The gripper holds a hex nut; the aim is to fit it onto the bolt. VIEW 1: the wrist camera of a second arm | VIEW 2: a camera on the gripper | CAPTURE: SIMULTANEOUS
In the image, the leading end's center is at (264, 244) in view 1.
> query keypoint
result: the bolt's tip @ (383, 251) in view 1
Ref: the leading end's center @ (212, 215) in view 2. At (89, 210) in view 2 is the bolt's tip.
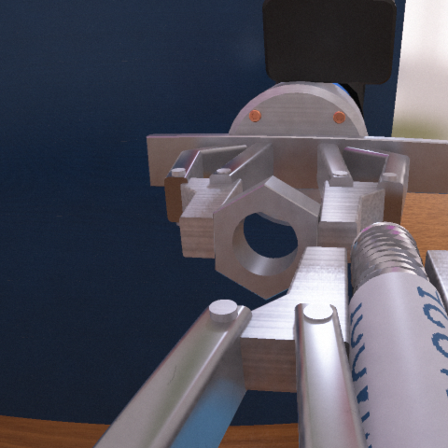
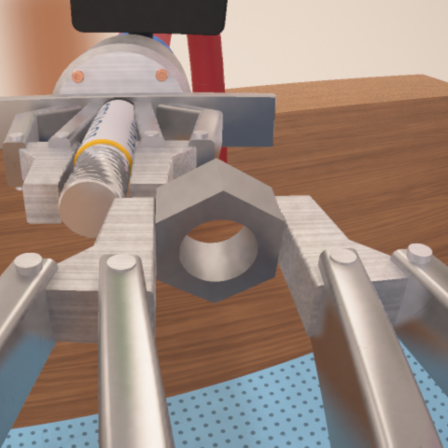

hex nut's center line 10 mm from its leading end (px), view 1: (270, 233)
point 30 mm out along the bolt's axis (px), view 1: (375, 208)
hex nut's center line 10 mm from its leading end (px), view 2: (217, 241)
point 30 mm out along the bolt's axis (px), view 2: (67, 284)
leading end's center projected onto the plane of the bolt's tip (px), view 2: (211, 210)
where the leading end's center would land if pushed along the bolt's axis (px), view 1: (263, 248)
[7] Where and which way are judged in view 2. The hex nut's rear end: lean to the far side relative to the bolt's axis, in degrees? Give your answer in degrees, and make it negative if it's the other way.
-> 7
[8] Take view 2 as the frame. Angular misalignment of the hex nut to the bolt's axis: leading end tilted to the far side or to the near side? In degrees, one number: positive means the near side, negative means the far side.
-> 7
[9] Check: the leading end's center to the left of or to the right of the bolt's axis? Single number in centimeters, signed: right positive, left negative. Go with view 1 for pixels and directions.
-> -2.8
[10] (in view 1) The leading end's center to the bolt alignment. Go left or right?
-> right
